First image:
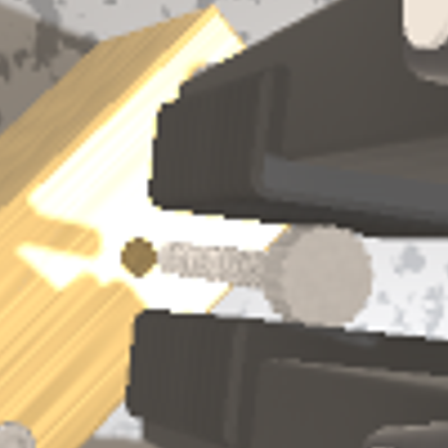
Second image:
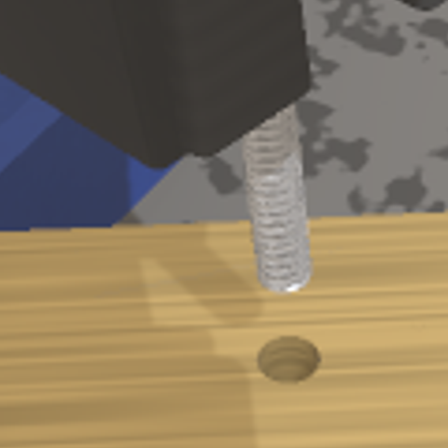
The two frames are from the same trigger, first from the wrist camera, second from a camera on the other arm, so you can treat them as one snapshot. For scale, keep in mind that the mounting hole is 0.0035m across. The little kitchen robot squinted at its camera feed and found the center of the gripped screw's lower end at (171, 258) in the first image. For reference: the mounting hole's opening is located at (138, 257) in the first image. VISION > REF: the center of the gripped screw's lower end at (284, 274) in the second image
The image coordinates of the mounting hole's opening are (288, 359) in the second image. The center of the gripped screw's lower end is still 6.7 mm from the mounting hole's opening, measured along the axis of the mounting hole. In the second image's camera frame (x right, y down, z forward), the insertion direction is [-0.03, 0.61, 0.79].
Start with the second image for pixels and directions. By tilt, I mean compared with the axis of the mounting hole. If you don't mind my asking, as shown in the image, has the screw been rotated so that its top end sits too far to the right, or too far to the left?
Its top end sits 3° too far to the left.
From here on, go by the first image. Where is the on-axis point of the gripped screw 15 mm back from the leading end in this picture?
(252, 268)
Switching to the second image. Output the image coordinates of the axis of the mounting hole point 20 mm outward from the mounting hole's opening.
(276, 88)
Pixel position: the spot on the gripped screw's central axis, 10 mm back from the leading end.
(270, 140)
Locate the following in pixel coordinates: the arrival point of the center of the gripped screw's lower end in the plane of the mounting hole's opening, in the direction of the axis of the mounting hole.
(288, 360)
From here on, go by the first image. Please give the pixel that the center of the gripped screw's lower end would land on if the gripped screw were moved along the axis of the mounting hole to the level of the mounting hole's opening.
(139, 257)
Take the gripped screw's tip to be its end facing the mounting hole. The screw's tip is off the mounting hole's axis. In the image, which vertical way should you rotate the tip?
Down
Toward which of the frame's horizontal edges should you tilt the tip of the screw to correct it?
Toward the bottom edge
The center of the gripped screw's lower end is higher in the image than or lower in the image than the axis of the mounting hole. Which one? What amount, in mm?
0.0 mm
